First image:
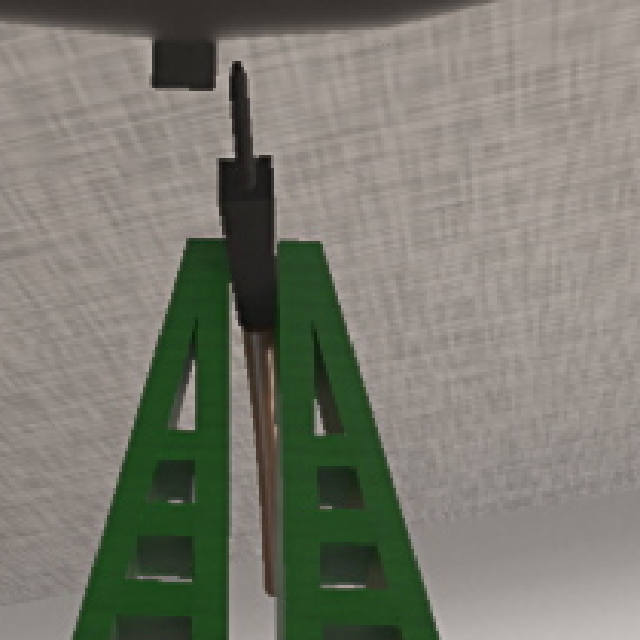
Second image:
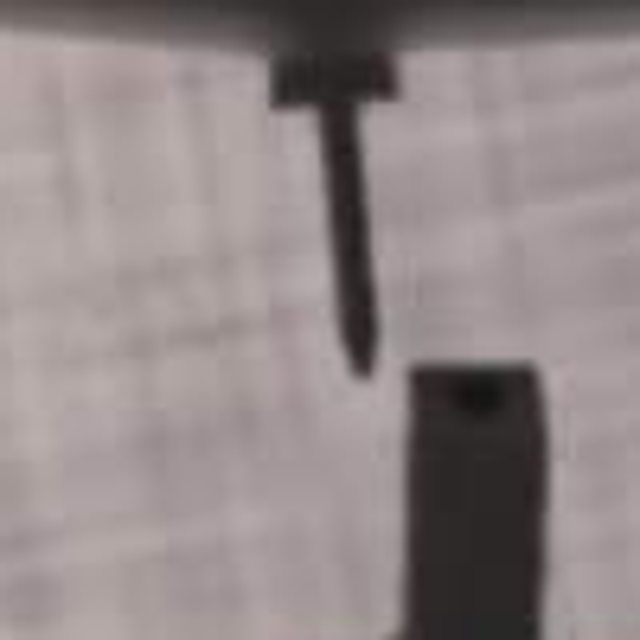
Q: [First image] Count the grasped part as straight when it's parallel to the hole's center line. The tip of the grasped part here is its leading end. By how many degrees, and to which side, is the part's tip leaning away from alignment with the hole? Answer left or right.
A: 6 degrees, left
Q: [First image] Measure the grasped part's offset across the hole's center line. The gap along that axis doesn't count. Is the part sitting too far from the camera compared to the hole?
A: Yes
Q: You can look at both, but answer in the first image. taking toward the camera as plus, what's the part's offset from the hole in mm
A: -2 mm
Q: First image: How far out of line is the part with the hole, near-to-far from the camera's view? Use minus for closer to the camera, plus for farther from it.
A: +2 mm
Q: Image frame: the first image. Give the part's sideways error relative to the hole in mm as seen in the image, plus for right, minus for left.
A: +5 mm
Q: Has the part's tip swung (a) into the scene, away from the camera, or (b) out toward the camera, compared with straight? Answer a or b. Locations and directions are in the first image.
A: b
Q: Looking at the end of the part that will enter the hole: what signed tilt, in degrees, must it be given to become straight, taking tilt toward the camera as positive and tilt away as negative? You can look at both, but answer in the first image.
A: -5°
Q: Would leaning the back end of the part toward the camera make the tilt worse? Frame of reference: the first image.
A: No
